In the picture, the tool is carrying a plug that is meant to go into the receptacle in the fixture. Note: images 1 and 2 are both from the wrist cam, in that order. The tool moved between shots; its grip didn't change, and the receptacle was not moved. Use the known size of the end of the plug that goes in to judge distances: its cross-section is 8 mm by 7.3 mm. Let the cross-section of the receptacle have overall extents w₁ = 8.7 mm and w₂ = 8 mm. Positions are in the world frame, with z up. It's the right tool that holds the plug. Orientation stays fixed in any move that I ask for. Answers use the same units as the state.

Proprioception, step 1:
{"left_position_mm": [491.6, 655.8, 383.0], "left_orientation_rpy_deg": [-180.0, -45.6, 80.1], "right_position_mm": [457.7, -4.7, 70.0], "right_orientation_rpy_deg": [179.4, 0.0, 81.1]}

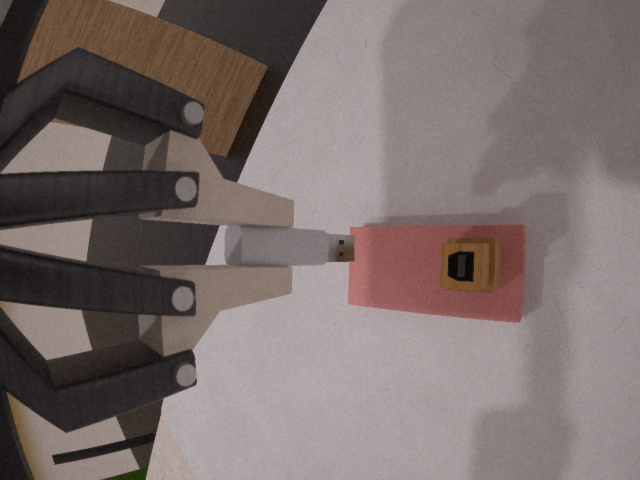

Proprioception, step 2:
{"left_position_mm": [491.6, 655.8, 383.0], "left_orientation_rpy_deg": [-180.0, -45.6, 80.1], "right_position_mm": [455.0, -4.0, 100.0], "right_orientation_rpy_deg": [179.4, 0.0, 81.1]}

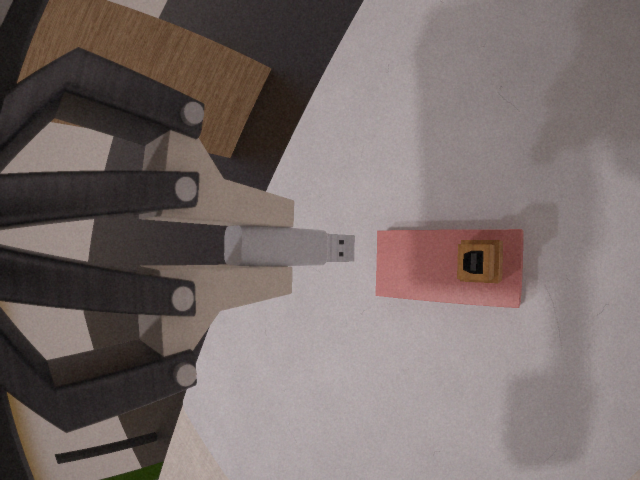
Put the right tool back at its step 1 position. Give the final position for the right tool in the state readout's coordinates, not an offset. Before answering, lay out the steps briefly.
Now at [455.0, -4.0, 100.0]
Move by [2.7, -0.7, -30.0]
x: 455.0 + 2.7 = 457.7
y: -4.0 - 0.7 = -4.7
z: 100.0 - 30.0 = 70.0
Final answer: [457.7, -4.7, 70.0]
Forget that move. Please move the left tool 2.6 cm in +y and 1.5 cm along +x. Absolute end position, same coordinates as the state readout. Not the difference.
[506.6, 681.8, 383.0]
